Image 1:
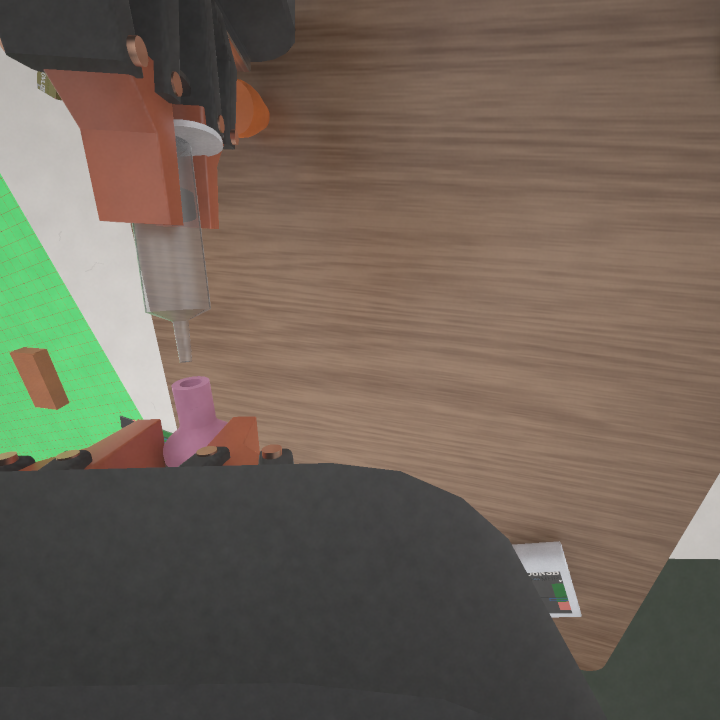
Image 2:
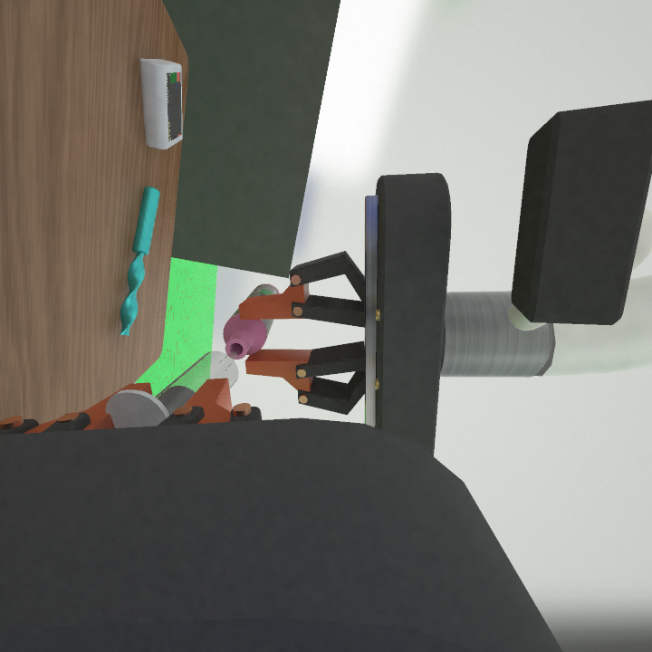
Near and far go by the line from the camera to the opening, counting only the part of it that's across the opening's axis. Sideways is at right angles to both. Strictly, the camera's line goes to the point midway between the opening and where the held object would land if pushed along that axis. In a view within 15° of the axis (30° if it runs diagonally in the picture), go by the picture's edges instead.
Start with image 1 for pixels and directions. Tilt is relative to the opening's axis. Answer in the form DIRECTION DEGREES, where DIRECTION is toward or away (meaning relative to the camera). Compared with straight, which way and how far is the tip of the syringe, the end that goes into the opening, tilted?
toward 12
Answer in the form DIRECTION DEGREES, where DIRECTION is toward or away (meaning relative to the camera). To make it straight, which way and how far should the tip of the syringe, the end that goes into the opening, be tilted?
away 12
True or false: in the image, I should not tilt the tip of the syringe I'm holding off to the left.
True
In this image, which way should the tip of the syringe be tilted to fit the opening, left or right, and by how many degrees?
Right, 3 degrees
